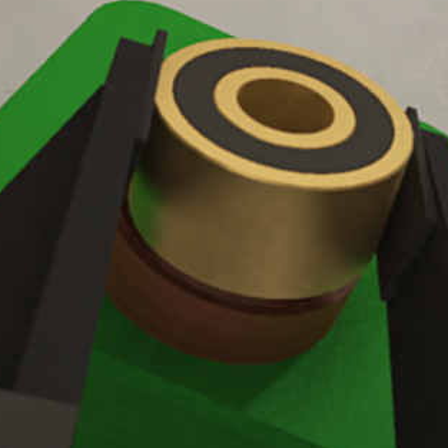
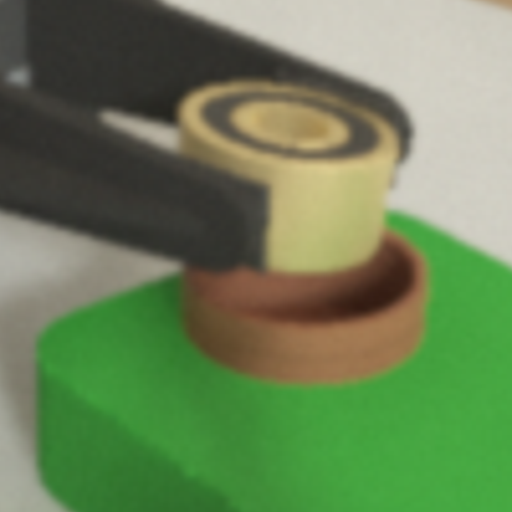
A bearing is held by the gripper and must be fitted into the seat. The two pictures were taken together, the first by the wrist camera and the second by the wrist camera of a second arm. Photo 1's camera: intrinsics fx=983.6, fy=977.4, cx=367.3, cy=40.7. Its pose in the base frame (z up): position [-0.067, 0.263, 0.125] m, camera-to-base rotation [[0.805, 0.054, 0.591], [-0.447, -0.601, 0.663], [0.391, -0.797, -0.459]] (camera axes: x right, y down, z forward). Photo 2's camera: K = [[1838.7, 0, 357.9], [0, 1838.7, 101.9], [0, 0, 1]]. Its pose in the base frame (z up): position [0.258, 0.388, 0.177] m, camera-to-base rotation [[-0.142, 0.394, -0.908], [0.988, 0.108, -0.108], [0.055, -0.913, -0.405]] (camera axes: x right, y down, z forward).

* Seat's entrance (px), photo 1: (241, 208)
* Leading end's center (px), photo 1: (256, 208)
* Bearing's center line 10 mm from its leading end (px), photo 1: (273, 149)
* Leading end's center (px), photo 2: (273, 222)
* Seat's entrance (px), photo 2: (305, 265)
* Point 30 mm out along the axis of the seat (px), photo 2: (314, 93)
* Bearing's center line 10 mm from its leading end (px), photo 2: (283, 165)
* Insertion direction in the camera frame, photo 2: [-0.06, 0.91, 0.40]
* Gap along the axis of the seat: 0.006 m
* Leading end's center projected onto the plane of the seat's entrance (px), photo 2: (272, 254)
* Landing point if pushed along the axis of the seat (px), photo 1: (242, 238)

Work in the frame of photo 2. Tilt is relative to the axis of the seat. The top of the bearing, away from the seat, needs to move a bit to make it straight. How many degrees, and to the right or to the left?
7° to the left

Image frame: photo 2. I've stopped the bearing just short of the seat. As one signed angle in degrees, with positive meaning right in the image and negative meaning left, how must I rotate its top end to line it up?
-7°

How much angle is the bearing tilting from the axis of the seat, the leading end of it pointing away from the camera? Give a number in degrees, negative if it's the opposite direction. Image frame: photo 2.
-4

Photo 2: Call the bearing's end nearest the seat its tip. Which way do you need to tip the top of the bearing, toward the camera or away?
toward

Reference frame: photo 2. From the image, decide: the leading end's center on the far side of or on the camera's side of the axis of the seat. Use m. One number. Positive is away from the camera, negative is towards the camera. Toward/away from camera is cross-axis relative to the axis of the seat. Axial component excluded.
0.003

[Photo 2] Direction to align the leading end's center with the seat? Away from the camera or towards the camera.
Towards

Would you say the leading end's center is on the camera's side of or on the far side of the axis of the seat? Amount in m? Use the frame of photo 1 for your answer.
0.006 m to the camera's side

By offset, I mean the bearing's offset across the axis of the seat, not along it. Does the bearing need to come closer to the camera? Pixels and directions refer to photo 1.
No.
